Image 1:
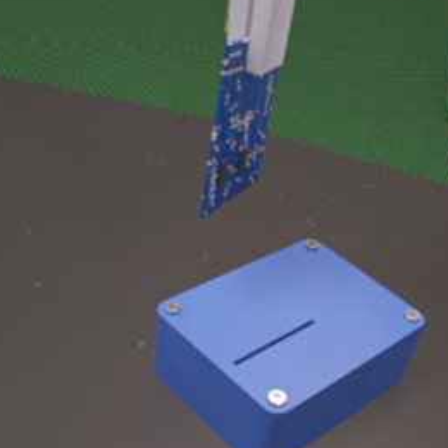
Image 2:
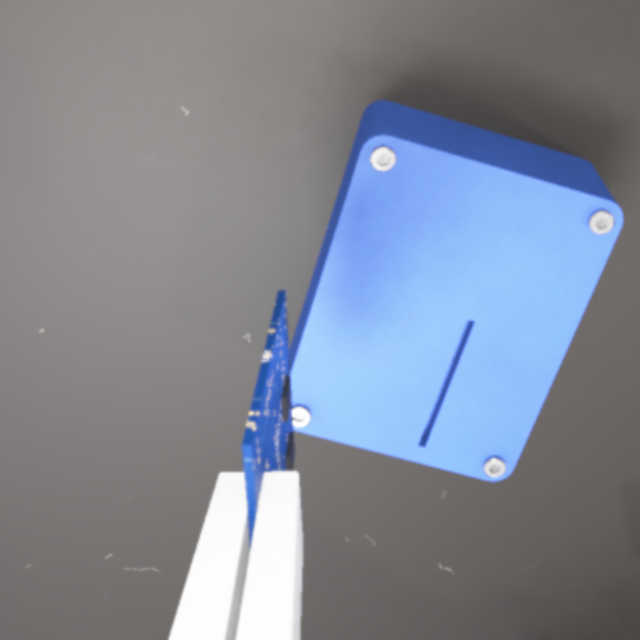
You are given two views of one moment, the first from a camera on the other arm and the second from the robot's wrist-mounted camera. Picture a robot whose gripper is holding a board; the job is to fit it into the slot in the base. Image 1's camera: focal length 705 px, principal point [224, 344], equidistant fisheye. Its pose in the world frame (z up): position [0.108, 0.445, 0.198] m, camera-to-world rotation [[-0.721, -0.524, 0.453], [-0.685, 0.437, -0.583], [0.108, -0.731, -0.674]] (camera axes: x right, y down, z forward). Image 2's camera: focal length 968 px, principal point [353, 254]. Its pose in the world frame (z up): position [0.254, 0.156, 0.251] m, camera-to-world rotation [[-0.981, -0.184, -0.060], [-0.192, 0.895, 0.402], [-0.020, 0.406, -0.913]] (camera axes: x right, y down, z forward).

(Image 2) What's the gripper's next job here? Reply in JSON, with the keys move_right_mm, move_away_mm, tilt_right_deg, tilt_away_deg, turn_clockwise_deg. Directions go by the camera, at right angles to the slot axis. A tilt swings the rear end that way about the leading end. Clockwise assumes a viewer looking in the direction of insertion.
{"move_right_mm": 38.3, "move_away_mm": 23.4, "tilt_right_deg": 0, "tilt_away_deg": 4, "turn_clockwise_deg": 18}
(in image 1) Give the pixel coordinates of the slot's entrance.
[275, 341]
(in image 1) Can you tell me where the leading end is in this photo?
[230, 198]
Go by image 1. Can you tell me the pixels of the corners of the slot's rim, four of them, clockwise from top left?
[231, 362], [312, 319], [316, 322], [235, 365]
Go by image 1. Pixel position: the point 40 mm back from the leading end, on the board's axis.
[247, 98]
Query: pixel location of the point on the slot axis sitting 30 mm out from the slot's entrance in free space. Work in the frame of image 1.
[290, 274]
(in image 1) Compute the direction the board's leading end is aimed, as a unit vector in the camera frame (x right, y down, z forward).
[-0.14, 0.76, 0.63]
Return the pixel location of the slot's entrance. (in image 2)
[445, 385]
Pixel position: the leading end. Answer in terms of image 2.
[286, 372]
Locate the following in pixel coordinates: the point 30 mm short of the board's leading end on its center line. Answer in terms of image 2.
[274, 443]
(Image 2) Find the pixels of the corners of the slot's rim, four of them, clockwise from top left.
[467, 319], [475, 321], [425, 447], [417, 445]
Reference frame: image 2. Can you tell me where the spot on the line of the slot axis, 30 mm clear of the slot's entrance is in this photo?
[454, 453]
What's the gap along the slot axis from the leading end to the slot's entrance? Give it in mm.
33.0 mm
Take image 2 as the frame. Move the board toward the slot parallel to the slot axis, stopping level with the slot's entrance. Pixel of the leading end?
[297, 305]
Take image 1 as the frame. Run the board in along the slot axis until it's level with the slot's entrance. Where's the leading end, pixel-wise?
[220, 269]
